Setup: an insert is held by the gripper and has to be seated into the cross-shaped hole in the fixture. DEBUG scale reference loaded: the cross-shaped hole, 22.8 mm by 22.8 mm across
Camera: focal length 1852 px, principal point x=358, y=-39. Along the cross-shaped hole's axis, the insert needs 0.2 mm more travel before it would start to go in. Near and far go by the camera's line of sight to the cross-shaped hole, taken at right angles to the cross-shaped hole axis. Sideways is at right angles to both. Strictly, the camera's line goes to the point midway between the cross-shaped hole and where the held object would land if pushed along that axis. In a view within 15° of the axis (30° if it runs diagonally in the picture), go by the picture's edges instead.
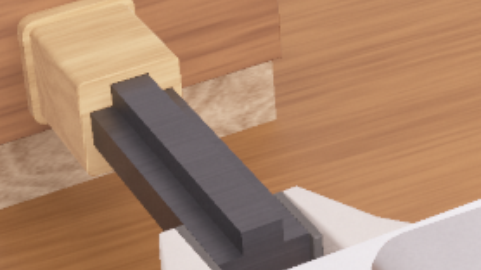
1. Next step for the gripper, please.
It's lined up and straight, so slide it straight in.
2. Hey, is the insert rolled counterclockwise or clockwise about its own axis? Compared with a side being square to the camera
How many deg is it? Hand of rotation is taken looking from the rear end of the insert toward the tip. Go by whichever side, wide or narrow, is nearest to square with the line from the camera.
29° clockwise
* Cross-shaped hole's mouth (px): x=133, y=117
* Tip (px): x=134, y=117
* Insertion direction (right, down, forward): [-0.49, -0.38, 0.79]
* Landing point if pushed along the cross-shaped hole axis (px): x=133, y=117
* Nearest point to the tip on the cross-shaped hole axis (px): x=134, y=117
